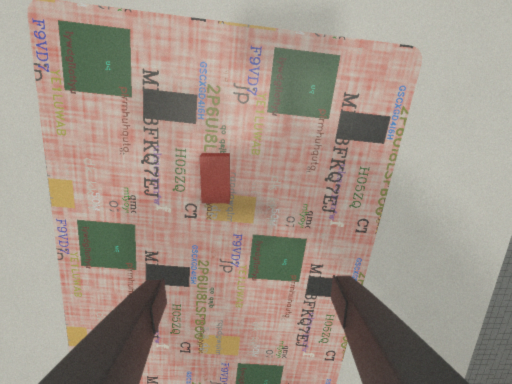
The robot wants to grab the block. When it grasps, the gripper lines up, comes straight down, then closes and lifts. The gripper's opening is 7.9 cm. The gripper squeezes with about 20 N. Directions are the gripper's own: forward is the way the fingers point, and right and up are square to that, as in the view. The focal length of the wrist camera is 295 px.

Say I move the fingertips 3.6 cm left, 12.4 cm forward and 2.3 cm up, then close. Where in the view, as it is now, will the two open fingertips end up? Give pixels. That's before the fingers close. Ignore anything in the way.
[157, 174] and [251, 172]

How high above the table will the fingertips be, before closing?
0.4 cm

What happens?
It's held firmly, and lifts cleanly.
